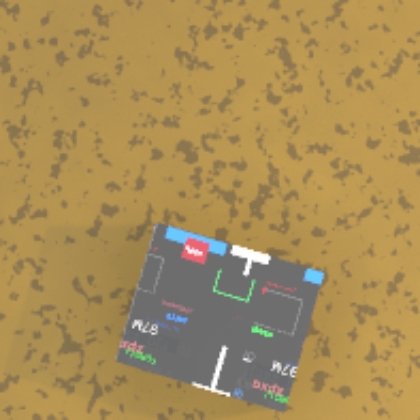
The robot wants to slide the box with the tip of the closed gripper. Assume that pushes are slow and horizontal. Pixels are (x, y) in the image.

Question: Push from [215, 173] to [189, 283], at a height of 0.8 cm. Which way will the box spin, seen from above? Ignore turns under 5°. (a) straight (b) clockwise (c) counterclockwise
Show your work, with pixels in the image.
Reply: In the image, it goes mostly down.
The center of mass is at [218, 316].
The push's line passes left of the center of mass.
Pushing down, left of the center of mass, turns it counterclockwise.
Answer: c
